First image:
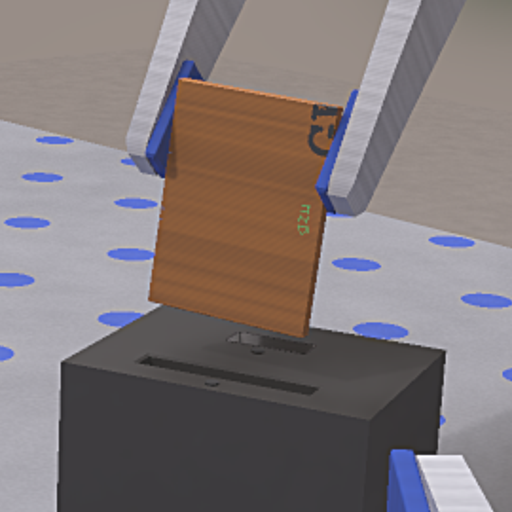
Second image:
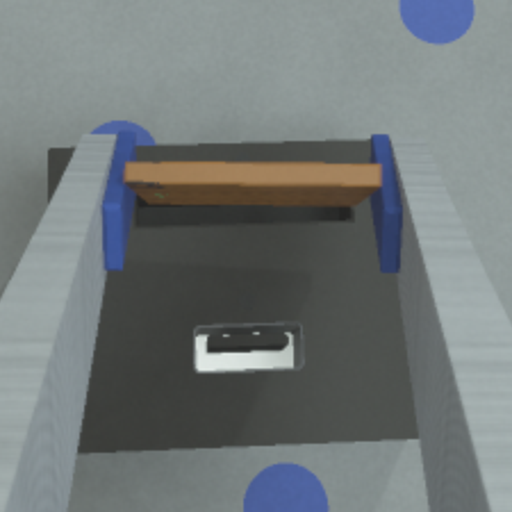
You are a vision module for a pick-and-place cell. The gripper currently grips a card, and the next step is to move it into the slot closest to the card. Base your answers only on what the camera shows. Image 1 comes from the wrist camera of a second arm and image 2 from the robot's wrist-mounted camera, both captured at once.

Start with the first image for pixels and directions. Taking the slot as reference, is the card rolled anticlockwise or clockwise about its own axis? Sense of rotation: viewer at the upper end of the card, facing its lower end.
Clockwise
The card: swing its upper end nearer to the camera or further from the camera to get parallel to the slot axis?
Nearer
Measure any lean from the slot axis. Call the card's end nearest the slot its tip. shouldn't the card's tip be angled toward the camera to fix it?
no
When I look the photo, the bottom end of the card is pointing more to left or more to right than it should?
left
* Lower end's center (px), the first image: (226, 318)
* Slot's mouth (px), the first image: (226, 373)
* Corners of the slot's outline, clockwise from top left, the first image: (135, 362), (149, 354), (320, 385), (309, 394)
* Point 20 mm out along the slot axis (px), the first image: (234, 235)
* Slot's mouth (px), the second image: (243, 204)
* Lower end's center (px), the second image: (252, 196)
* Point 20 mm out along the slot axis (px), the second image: (251, 173)
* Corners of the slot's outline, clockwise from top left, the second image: (135, 190), (349, 183), (351, 219), (135, 226)
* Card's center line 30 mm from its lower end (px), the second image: (253, 175)
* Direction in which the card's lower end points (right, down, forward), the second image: [-0.01, 0.21, 0.98]
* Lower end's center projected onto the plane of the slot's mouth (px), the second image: (249, 207)
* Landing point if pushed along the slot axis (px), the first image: (223, 372)
